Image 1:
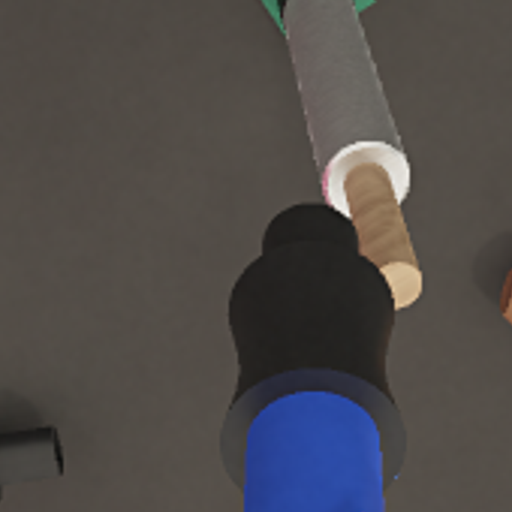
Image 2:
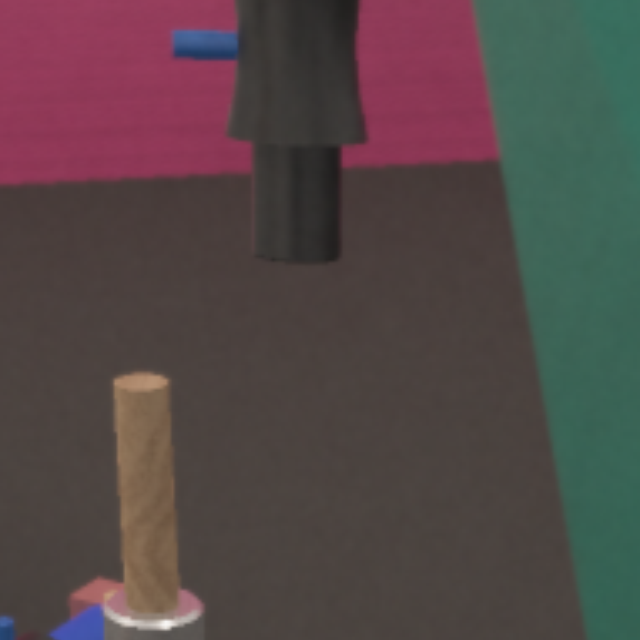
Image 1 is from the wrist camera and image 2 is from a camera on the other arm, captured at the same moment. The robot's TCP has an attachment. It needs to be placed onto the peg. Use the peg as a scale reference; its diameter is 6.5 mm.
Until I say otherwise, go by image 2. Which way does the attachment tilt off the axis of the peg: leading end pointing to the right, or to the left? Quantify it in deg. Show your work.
Leading end at (296, 256)
20 mm back along its center line: (296, 87)
If it were straight, that would be at (287, 88)
The difference has a component of 9.7 px to the right
At about 8.48 px/mm, that's 9.7 / 8.48 = 1.1 mm
Its tail end leans asin(1.1 / 20) = 3° that way, so its leading end points to the left
=> 3° left
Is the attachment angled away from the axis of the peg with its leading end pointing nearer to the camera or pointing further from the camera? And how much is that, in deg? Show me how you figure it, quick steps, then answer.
If it were straight, the attachment would be seen about 76° from end-on
It's seen about 81° from end-on
Its tail end leans 81 - 76 = 5° further from the camera, so its leading end points nearer to the camera
=> 5° nearer
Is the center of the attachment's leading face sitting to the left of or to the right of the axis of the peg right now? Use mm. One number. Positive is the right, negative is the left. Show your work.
Leading end at (296, 256), peg at (141, 382)
Gap along the axis ≈ 14.6 mm
Pushed straight on, it lands at (302, 378)
Its miss has a component of 161.4 px to the right
Scale that way ≈ 8.44 px/mm
Offset = 161.4 / 8.44 = 19.1 mm
=> 19.1
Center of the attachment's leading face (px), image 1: (310, 245)
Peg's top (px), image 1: (396, 285)
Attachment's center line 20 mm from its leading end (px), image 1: (311, 347)
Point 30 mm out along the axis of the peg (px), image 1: (437, 430)
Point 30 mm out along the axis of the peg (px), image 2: (128, 133)
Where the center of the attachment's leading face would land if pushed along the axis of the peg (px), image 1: (297, 182)
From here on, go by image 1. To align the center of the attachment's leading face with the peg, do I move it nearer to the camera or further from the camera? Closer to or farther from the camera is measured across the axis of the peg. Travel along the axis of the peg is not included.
Further
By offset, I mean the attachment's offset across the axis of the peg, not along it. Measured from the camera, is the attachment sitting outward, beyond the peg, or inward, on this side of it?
Inward
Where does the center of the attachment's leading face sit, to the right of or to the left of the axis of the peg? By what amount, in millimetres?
8.4 mm left
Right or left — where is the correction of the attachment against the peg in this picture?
Right
